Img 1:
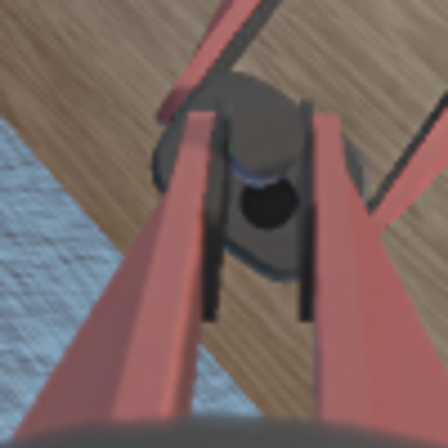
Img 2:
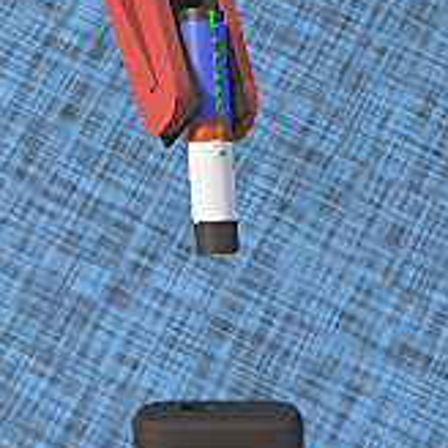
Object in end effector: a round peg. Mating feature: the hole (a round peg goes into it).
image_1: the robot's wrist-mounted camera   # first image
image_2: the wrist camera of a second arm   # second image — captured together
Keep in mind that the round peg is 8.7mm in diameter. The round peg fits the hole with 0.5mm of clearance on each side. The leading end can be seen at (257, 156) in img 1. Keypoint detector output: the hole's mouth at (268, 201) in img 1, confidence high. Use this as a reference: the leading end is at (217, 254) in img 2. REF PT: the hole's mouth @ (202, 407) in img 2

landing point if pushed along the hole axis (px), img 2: (219, 409)
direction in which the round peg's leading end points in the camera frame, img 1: [-0.13, 0.11, 0.99]

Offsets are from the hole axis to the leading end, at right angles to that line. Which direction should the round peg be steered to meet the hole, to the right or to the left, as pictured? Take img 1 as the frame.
It should be steered to the right.
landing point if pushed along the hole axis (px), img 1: (258, 177)
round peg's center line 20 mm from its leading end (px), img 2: (210, 149)

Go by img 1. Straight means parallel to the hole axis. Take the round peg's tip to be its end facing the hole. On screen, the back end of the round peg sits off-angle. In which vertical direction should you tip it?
Up

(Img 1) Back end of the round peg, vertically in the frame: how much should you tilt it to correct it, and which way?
4°, up
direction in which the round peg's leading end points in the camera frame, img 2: [0.05, 0.98, 0.21]
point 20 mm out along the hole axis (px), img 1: (268, 189)
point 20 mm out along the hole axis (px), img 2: (201, 311)
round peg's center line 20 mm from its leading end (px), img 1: (261, 149)

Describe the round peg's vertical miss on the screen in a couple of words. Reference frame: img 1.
Too far up

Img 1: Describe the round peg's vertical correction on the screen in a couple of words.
Move it down

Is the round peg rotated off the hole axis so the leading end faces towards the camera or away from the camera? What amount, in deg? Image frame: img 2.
2° towards
